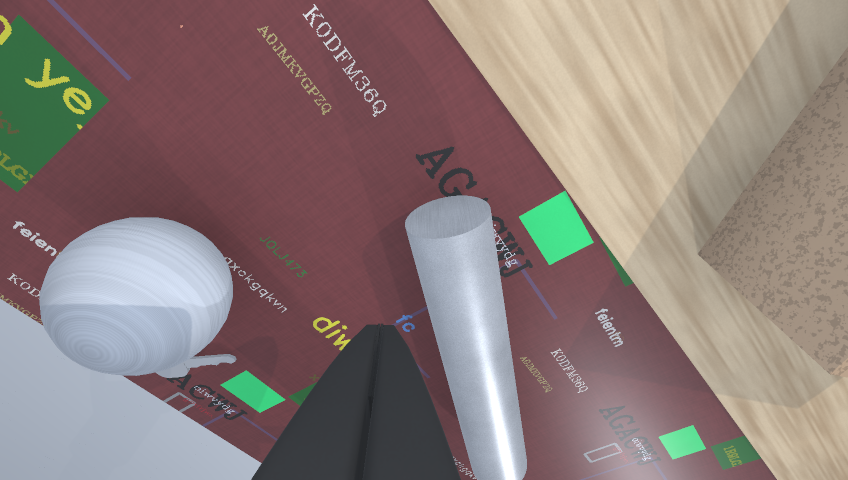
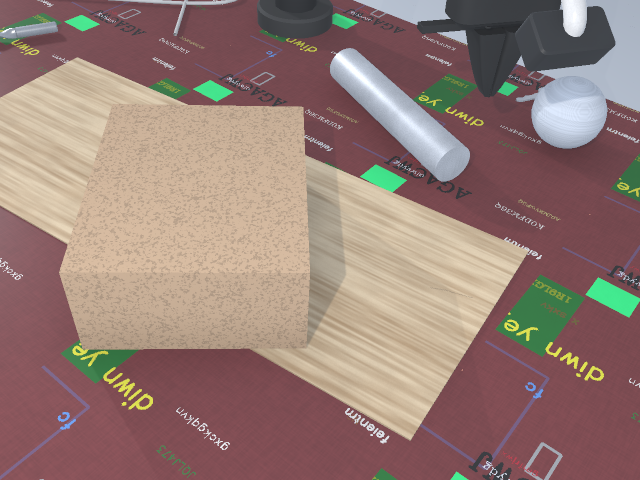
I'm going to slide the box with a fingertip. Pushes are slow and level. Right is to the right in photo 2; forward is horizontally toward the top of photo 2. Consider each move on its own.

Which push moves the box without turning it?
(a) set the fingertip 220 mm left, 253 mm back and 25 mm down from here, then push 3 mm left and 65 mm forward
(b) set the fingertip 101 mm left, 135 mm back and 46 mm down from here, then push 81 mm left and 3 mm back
(a)
